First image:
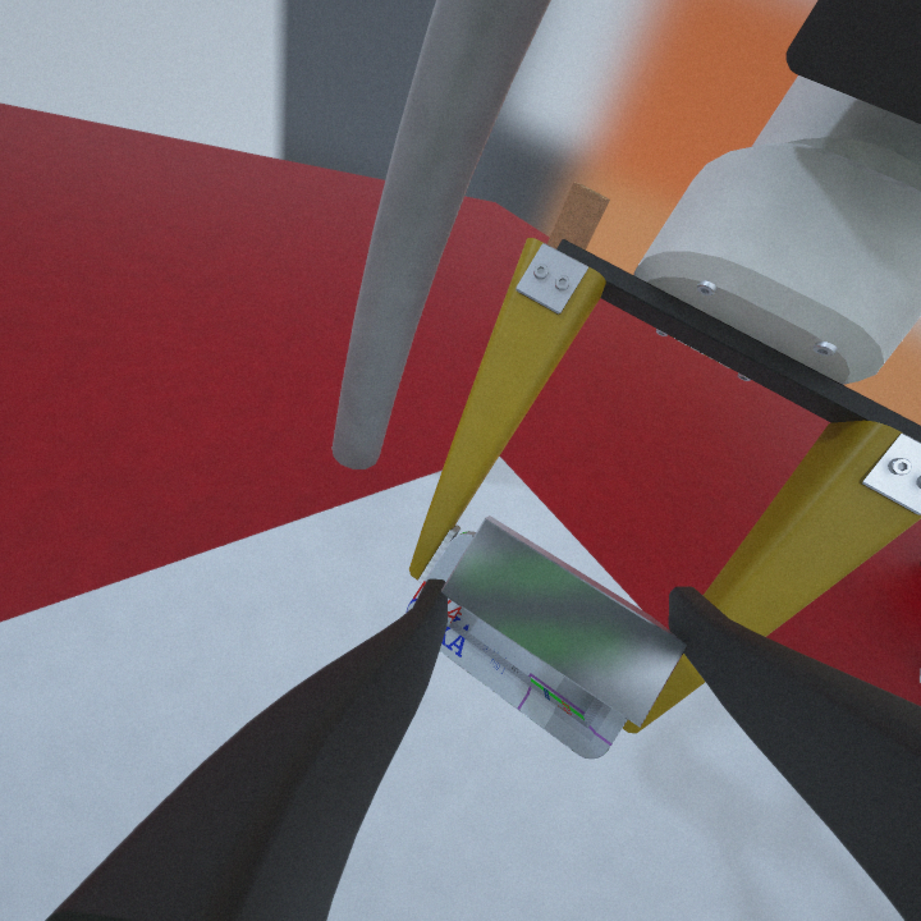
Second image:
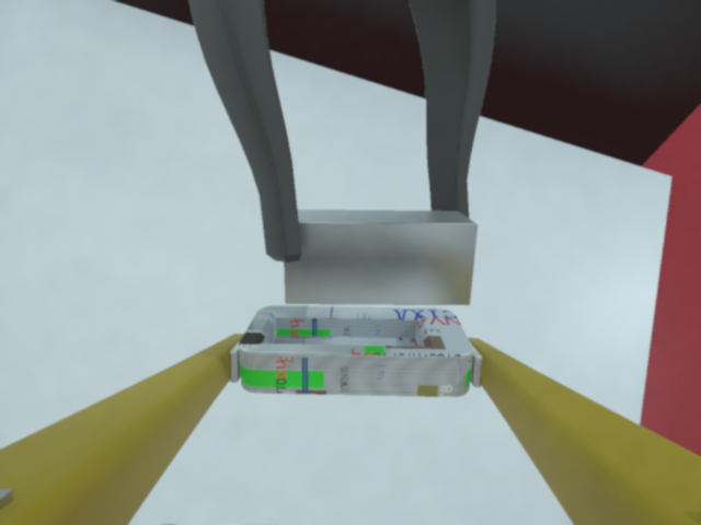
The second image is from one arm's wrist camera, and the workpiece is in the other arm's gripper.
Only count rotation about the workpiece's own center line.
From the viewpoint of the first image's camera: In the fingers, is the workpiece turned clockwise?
Yes

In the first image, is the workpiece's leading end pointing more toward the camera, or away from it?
Away
